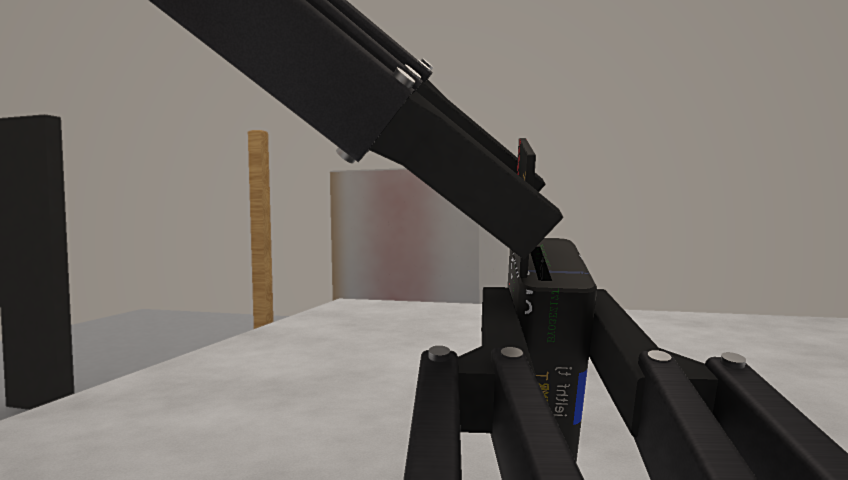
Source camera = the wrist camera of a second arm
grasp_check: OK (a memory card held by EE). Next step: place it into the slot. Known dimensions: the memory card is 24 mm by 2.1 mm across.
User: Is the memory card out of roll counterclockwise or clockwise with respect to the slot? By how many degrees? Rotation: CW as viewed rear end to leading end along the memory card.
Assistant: 0 degrees

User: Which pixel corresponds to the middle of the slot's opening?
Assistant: [539, 262]

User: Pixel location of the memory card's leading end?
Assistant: [519, 260]

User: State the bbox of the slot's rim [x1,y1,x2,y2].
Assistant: [528, 246, 552, 281]

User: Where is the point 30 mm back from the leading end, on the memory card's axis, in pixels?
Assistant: [526, 153]

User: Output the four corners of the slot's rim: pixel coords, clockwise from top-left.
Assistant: [528, 246], [540, 246], [552, 281], [538, 280]

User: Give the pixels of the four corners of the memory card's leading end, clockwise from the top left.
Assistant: [512, 245], [519, 245], [527, 277], [519, 277]

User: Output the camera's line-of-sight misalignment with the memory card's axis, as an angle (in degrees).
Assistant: 69 degrees

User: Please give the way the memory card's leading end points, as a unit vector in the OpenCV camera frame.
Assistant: [0.00, 0.94, 0.34]

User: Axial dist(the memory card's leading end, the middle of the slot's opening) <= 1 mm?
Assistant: yes

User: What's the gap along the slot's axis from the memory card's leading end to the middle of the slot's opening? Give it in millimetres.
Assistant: 0.1 mm

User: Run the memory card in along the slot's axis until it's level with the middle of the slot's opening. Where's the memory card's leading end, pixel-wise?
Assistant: [519, 260]
